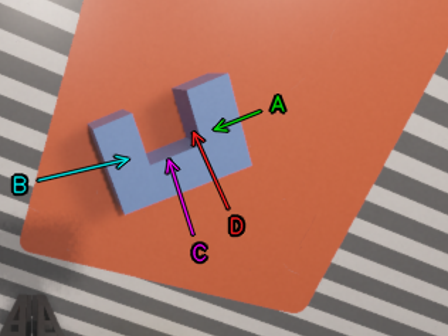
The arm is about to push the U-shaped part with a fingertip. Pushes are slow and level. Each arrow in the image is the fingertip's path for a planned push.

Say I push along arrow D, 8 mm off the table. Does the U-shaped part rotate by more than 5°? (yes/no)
yes
